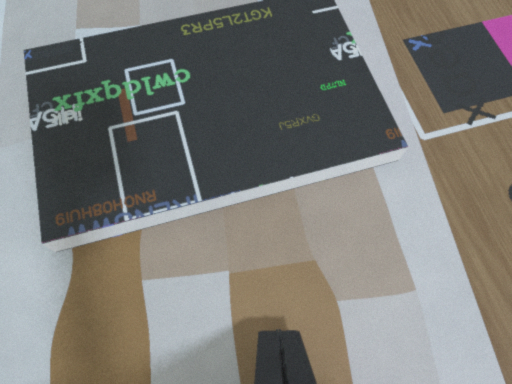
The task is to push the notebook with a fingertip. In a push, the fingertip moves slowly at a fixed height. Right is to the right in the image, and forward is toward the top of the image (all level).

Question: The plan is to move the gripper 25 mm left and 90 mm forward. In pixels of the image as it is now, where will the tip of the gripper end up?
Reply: (216, 121)

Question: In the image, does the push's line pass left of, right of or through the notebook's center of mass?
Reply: Through it

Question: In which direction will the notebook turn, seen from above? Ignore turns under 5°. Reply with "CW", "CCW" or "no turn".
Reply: no turn

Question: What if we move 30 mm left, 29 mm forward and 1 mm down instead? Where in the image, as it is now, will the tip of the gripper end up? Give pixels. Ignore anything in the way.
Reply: (197, 256)
